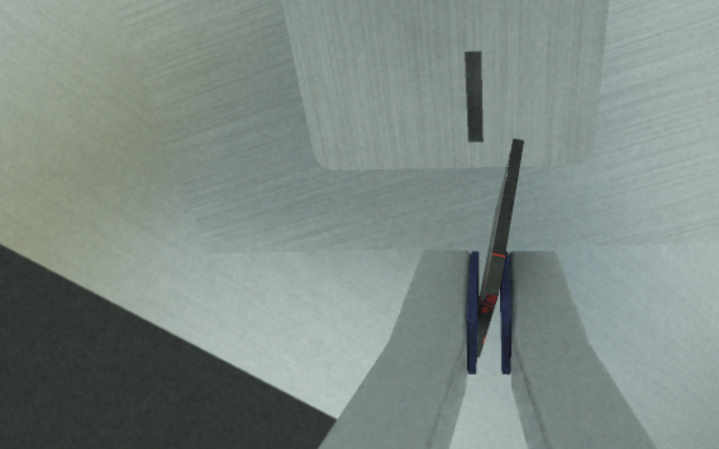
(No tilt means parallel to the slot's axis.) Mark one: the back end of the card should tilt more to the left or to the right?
right

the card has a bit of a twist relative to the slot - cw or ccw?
cw

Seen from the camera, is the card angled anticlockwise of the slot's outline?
No

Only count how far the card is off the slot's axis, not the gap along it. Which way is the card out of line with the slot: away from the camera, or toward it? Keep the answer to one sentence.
It is out of line toward the camera.

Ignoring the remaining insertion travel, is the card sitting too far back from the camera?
No.

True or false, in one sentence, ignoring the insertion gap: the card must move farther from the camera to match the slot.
True, it must move farther from the camera.

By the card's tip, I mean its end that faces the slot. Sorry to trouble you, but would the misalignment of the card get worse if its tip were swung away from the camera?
No

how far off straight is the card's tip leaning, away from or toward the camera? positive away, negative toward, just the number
-11°

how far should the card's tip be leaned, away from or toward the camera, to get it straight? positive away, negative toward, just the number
+11°

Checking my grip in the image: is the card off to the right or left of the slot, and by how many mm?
Right, 7 mm

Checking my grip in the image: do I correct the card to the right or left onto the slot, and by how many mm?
Left, 7 mm

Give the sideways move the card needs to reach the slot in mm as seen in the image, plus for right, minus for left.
-7 mm

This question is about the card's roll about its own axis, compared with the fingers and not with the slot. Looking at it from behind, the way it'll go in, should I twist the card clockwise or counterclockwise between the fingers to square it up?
counterclockwise

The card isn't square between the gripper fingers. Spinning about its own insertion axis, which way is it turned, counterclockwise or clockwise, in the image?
clockwise
